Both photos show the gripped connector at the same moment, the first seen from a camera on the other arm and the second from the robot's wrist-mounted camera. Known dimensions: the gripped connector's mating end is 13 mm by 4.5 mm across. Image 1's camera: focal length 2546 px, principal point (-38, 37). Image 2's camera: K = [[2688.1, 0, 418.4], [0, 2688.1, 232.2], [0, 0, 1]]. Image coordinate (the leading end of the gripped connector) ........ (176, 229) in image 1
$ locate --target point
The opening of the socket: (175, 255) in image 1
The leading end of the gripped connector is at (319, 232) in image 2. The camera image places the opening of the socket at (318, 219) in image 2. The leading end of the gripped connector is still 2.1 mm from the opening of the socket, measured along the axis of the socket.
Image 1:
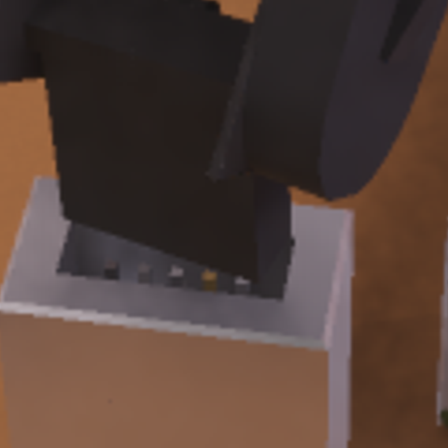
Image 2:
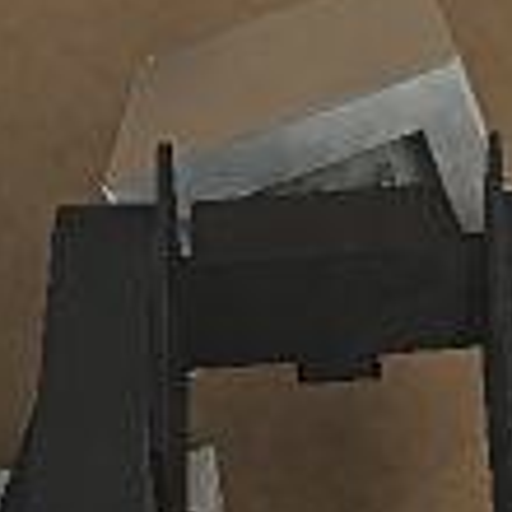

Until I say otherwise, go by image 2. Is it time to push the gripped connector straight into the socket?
No. Twist the gripped connector 16.8° counterclockwise, as seen from its rear end. Then push it straight in.
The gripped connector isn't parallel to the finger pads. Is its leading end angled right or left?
Left
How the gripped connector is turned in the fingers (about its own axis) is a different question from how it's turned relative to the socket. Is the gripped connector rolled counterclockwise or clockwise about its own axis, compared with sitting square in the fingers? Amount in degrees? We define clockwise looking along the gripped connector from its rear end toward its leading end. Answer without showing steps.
2.5° counterclockwise
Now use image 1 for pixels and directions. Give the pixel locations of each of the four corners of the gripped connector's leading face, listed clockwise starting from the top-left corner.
(98, 173), (292, 236), (259, 287), (63, 222)
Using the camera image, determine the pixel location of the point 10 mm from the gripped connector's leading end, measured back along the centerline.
(165, 107)
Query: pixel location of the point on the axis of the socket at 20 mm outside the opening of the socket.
(164, 5)
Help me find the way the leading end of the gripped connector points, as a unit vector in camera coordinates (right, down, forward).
[0.12, 0.74, 0.66]
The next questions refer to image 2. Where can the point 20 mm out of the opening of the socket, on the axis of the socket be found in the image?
(325, 318)
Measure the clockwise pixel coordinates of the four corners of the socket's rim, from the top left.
(179, 220), (423, 128), (457, 218), (215, 310)
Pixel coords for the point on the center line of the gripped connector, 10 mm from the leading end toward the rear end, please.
(328, 276)
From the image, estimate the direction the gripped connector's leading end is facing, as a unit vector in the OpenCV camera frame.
[-0.08, -0.21, 0.97]
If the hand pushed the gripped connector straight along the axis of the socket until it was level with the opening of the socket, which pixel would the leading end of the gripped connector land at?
(318, 223)
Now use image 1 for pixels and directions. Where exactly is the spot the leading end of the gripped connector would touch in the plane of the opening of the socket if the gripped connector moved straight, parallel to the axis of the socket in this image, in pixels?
(177, 252)
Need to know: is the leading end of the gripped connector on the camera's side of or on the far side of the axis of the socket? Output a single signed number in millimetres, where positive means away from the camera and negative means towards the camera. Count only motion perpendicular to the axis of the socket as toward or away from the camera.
0.2
